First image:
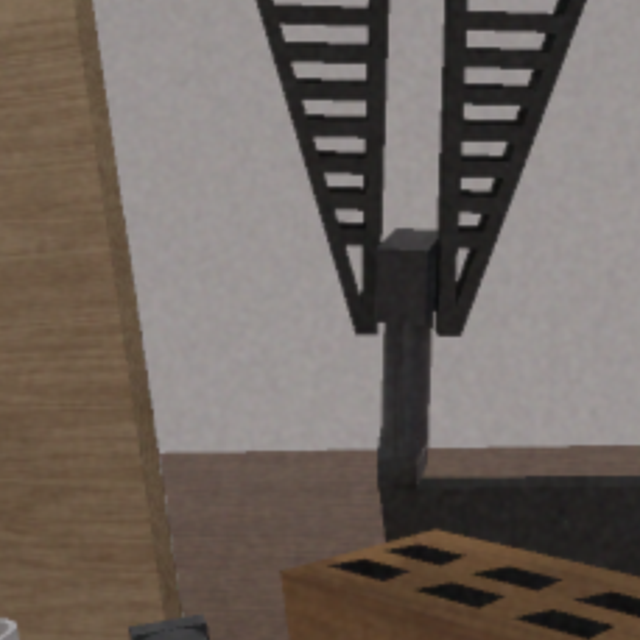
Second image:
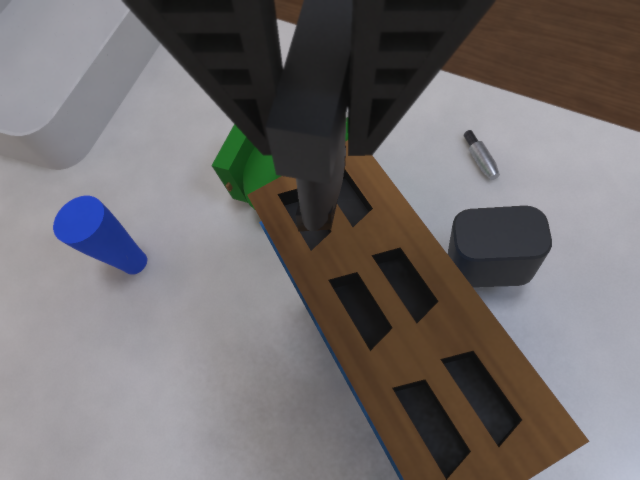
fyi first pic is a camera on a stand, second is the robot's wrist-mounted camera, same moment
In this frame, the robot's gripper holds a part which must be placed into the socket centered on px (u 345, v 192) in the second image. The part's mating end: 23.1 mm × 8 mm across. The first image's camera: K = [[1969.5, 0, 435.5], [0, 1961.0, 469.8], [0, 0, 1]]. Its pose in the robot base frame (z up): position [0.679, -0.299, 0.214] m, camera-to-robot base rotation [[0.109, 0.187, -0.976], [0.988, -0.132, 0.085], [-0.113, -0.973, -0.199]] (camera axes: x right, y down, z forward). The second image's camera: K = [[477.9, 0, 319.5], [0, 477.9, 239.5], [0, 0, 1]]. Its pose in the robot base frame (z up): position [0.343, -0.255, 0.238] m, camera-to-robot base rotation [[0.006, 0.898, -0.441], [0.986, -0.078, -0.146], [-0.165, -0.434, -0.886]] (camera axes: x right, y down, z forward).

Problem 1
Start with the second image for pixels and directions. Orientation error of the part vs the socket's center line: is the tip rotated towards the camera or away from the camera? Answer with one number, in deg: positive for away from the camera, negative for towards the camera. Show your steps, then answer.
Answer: Tip at (323, 195)
30 mm back along its center line: (320, 128)
If it were straight, that would be at (300, 120)
The difference has a component of 11.6 px towards the camera
At about 3.81 px/mm, that's 11.6 / 3.81 = 3.0 mm
Its back end leans asin(3.0 / 30) = 6° that way, so its tip points away from the camera
Answer: +6
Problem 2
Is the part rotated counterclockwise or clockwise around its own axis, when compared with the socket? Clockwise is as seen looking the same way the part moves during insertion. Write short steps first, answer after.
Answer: Across its tip, its midline runs from (309, 193) to (337, 198)
Matched to the socket, that would run from (310, 202) to (336, 189)
So it's rolled about 40° clockwise
Answer: Clockwise
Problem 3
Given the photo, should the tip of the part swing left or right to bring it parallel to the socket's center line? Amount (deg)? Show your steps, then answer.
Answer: Tip at (323, 195)
30 mm back along its center line: (320, 128)
If it were straight, that would be at (300, 120)
The difference has a component of 18.1 px right
At about 4.91 px/mm, that's 18.1 / 4.91 = 3.7 mm
Its back end leans asin(3.7 / 30) = 7° that way, so its tip points left
Answer: Right, 7°
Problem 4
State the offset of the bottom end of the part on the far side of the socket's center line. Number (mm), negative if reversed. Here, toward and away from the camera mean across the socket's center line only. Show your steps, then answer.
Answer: The second image: tip at (323, 195), socket at (345, 192)
The first image: tip at (403, 476), socket at (426, 554)
Let g be the gap along the axis, d the offset away from the second image's camera, and s the offset to the right in the second image
s ≈ -6.3 mm
In the second image it looks 0.5 mm out along the axis: 0.53 g + 0.85 d + 0.03 s = 0.5
In the first image it looks 16.7 mm out along the axis: 0.97 g + 0.23 d + 0.07 s = 16.7
Solving: g = 20.5 mm, d = -12.0 mm
Answer: -12.0
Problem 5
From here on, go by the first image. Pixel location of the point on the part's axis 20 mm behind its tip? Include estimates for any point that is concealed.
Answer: (406, 382)
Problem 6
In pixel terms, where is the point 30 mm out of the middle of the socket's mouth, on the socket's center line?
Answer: (410, 419)
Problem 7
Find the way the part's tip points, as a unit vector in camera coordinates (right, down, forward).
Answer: [-0.04, 0.97, 0.26]
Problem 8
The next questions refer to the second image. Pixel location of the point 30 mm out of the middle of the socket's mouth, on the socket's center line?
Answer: (331, 131)
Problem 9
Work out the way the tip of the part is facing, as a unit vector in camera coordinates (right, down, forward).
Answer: [0.02, 0.37, 0.93]
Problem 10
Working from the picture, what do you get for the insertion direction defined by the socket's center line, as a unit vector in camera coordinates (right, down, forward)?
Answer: [0.17, 0.43, 0.89]
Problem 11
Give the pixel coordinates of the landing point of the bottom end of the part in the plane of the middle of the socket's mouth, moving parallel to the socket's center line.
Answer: (334, 231)
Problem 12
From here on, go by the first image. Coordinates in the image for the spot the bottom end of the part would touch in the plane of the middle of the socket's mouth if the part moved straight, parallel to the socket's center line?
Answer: (414, 570)
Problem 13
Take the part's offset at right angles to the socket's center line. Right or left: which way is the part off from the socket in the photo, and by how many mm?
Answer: Left, 2.9 mm
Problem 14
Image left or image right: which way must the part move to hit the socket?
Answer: Image right
